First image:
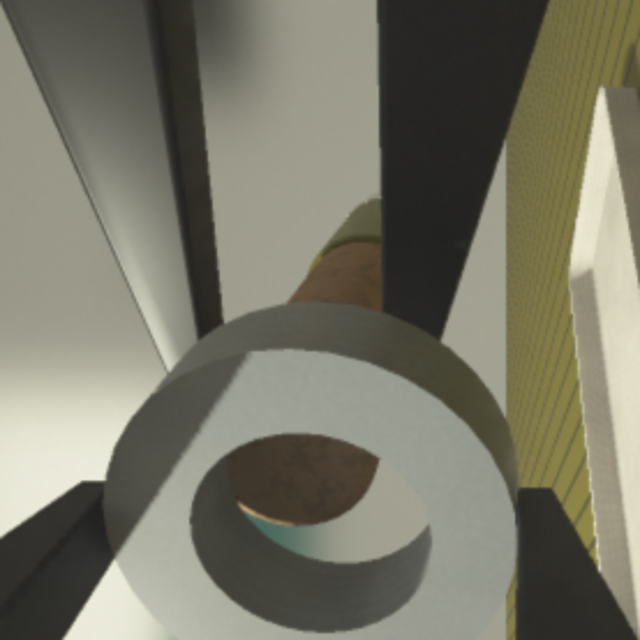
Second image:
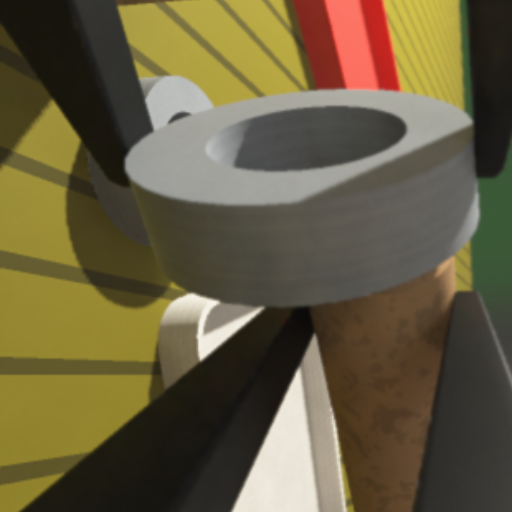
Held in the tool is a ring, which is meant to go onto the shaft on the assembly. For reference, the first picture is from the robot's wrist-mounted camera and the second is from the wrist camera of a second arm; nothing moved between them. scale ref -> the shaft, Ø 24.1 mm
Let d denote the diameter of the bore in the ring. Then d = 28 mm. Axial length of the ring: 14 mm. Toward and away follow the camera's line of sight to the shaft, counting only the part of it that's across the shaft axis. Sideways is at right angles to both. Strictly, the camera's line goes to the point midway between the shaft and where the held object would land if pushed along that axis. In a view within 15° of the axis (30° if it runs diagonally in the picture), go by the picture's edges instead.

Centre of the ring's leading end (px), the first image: (334, 475)
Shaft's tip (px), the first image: (285, 457)
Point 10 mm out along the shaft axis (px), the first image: (264, 495)
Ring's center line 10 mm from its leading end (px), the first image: (319, 518)
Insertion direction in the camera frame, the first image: [0.03, -0.44, 0.90]
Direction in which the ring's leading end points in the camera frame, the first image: [0.02, -0.47, 0.88]
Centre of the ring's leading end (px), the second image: (326, 222)
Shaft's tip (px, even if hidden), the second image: (377, 244)
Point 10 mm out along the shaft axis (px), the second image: (369, 187)
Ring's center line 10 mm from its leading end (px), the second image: (315, 162)
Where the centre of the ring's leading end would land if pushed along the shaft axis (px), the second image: (330, 244)
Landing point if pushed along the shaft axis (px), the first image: (340, 460)
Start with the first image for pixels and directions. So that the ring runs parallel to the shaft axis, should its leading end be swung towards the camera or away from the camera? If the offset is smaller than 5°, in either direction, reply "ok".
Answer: ok
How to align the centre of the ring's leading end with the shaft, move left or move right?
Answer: Left
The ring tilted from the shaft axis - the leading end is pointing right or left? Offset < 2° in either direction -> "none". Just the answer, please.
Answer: none
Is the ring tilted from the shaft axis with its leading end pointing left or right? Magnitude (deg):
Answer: Left, 1°
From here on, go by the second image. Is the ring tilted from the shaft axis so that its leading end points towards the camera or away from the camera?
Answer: Towards
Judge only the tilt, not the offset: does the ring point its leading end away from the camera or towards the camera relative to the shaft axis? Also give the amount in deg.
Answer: Towards, 2°
